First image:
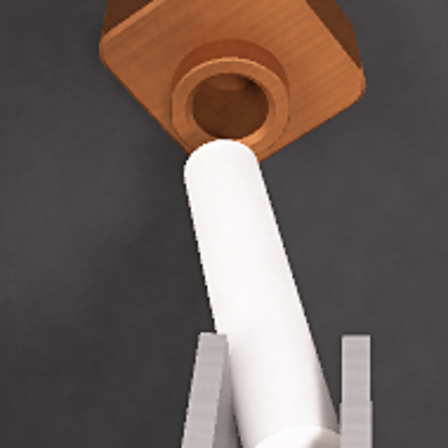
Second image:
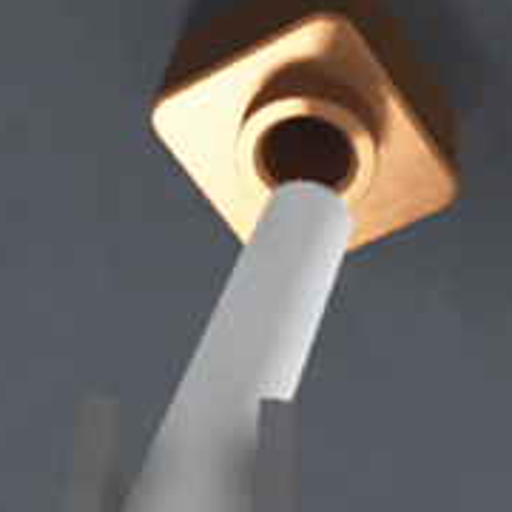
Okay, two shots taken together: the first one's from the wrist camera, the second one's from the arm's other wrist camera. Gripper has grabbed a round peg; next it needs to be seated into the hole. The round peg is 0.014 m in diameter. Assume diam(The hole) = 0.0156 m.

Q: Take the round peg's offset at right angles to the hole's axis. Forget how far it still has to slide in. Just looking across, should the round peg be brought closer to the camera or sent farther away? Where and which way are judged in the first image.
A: closer
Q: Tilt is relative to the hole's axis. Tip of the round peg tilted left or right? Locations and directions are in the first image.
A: Left
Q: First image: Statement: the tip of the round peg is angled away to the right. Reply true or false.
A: false
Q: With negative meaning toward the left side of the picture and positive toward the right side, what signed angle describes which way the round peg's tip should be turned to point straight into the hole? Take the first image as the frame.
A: +8.0°
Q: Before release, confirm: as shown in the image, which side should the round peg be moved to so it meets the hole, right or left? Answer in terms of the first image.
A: Right
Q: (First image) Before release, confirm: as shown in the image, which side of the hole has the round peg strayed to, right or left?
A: Left
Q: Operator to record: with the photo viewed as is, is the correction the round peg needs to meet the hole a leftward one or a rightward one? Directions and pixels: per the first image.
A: Rightward
